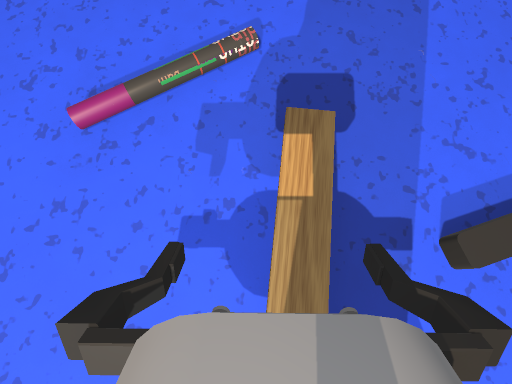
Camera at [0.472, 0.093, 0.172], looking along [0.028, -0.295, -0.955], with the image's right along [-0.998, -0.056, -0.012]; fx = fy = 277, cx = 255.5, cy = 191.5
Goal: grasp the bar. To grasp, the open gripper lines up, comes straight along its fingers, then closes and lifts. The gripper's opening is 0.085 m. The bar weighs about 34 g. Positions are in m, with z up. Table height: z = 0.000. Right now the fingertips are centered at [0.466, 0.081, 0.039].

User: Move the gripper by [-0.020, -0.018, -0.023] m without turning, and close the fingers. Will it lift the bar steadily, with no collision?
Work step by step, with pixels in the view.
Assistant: Open fingertips: [233, 224] and [382, 225]
Their height above the table: 0.015 m
Way in: clear.
The fingers overlap it by 0.001 m from their tips.
They meet a corner or a slope.
That's too steep for friction to hold.
Answer: No

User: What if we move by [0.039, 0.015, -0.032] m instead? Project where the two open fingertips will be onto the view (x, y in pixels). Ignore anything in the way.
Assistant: [128, 278] and [275, 280]

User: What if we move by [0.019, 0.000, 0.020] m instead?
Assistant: [125, 243] and [333, 245]

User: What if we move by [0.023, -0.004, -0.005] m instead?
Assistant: [142, 240] and [311, 242]

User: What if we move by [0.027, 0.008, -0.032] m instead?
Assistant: [151, 267] and [298, 269]
